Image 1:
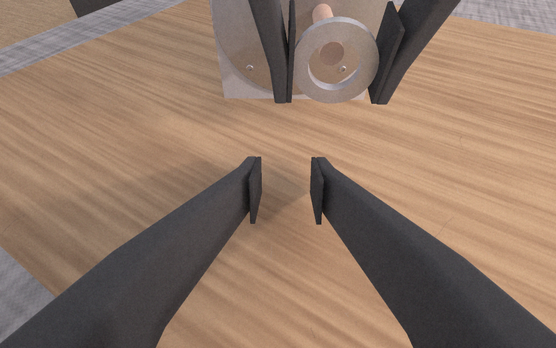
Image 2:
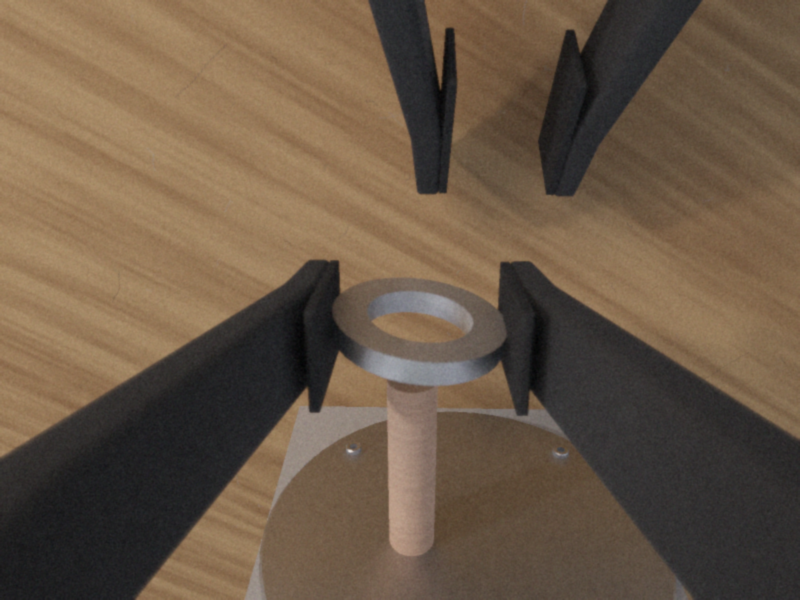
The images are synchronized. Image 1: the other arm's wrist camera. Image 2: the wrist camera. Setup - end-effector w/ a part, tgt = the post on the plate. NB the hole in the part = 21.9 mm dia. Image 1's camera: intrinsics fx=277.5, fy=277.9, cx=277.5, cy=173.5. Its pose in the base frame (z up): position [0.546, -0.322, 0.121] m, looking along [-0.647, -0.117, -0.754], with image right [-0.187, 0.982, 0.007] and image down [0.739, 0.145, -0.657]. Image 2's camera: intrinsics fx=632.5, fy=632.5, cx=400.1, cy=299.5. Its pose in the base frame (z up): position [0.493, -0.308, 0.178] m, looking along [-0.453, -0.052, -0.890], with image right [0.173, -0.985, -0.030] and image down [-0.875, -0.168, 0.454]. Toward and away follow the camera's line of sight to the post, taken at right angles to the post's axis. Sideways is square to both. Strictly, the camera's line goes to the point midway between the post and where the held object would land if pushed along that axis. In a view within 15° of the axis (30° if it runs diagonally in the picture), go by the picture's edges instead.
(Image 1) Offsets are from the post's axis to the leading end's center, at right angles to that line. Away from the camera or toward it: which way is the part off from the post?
toward
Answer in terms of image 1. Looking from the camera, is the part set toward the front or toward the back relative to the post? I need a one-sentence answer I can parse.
It is set toward the front.
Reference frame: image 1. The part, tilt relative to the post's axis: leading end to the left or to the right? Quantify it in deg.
6° right
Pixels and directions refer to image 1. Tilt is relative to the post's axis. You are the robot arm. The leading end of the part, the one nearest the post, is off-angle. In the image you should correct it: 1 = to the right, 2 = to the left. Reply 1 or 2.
2
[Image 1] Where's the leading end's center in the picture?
x=333, y=61
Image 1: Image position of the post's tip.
x=331, y=54
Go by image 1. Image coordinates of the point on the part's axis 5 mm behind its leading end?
x=333, y=67
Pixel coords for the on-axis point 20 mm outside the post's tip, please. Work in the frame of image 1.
x=337, y=76
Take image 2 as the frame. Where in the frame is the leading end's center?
x=417, y=336
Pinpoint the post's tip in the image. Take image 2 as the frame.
x=412, y=378
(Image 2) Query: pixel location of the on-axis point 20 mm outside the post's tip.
x=412, y=298
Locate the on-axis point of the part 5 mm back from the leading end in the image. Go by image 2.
x=420, y=316
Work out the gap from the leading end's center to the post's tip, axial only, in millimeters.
12
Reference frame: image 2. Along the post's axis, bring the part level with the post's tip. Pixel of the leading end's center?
x=416, y=385
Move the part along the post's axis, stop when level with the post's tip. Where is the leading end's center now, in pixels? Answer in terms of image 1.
x=330, y=48
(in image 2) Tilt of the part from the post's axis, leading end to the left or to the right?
left
